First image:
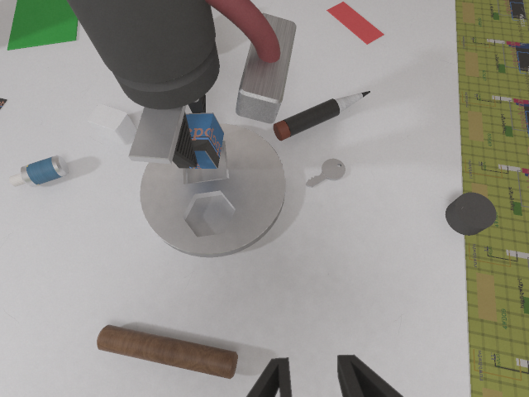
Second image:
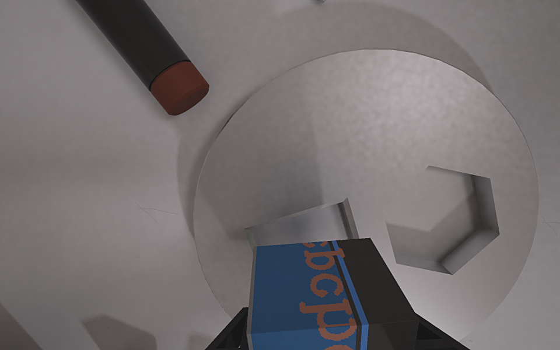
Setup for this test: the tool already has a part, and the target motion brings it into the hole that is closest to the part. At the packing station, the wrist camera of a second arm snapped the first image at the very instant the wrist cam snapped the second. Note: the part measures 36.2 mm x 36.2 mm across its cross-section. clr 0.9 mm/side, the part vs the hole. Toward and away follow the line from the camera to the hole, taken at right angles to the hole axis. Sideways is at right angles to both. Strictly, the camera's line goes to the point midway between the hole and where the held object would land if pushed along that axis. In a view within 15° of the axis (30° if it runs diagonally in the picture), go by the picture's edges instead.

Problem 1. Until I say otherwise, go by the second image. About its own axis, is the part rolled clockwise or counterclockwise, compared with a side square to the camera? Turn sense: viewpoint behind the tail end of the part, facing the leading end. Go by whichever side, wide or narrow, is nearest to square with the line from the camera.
Clockwise

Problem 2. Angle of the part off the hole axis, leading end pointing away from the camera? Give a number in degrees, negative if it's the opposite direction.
-10

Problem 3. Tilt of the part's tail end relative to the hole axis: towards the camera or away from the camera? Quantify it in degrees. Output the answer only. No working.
10° away

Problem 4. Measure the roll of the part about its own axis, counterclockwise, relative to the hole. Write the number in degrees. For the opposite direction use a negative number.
-14

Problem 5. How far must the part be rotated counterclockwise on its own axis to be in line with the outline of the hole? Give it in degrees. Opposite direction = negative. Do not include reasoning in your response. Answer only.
14

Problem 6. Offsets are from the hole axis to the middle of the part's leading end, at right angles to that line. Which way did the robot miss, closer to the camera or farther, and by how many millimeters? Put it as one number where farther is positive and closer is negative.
-0.8 mm

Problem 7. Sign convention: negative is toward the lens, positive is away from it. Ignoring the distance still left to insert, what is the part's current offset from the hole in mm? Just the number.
-0.8

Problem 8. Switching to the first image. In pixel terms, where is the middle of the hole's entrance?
[204, 161]

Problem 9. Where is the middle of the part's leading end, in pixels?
[201, 150]

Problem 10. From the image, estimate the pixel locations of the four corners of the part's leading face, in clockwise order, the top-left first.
[187, 133], [224, 132], [217, 168], [179, 168]

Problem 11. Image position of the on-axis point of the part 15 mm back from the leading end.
[195, 141]

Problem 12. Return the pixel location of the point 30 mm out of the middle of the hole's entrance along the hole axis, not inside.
[198, 144]

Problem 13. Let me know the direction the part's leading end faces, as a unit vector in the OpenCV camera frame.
[0.19, 0.38, 0.90]

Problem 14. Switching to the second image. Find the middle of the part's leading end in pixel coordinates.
[313, 287]

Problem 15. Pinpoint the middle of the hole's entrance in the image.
[310, 260]

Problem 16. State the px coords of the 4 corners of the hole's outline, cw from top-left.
[250, 231], [343, 203], [368, 287], [280, 312]

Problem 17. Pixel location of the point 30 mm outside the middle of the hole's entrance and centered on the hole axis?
[320, 313]

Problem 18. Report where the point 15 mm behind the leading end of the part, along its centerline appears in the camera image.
[321, 327]

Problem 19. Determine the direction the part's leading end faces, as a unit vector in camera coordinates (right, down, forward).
[-0.04, -0.36, 0.93]

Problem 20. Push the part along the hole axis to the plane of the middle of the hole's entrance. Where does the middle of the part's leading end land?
[308, 258]

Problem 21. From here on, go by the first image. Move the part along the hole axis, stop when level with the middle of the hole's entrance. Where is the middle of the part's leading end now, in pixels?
[205, 161]
